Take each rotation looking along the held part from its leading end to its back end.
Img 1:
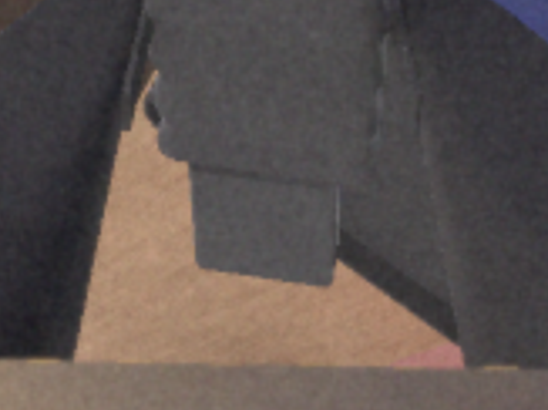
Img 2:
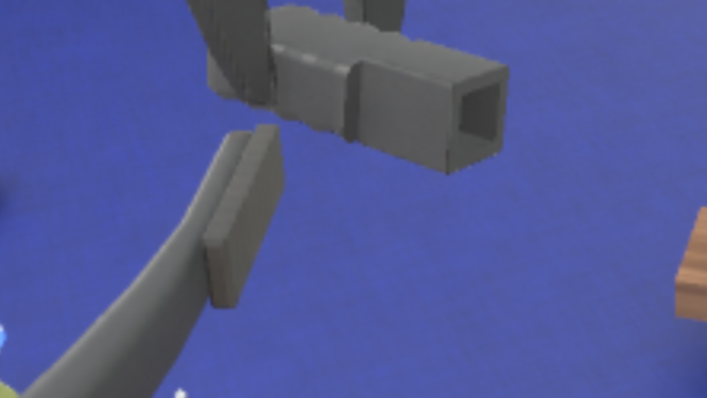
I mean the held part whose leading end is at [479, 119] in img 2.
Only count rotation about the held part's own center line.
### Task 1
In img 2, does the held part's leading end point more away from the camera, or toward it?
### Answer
toward
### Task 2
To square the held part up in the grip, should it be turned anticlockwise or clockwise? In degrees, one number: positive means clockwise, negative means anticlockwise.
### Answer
7
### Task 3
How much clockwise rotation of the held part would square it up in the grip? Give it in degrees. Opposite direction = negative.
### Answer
7
